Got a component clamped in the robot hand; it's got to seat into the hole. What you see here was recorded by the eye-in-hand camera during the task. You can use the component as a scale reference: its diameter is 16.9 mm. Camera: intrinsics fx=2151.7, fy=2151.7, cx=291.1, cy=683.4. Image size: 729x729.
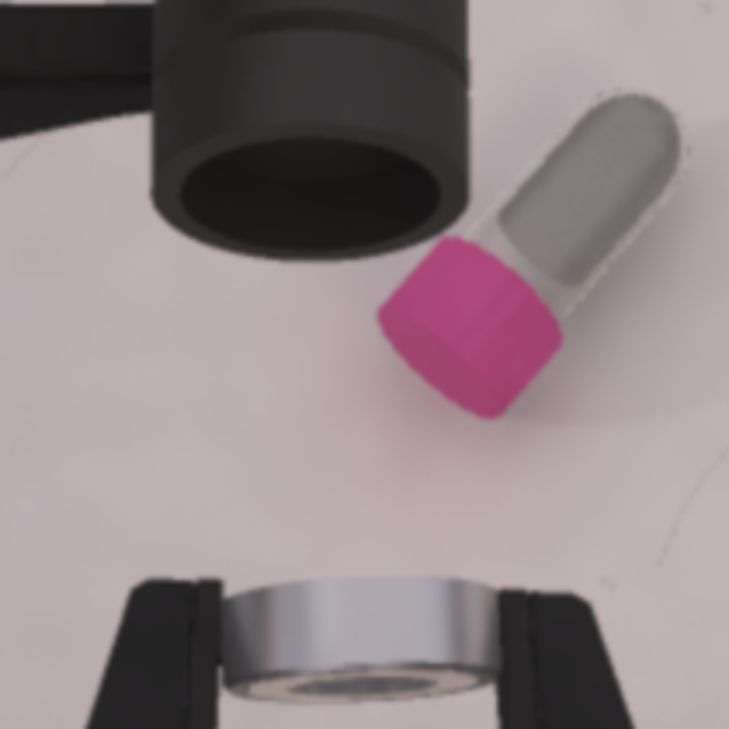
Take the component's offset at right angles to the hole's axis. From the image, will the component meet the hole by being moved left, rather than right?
Yes

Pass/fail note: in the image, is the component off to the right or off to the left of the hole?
Off to the right

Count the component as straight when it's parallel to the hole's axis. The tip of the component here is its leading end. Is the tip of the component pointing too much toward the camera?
Yes

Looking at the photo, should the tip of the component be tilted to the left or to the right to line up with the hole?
To the right.

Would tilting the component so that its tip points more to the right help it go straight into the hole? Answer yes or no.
yes

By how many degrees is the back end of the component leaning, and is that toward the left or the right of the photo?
3°, toward the right.

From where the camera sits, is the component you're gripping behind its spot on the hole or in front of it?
In front
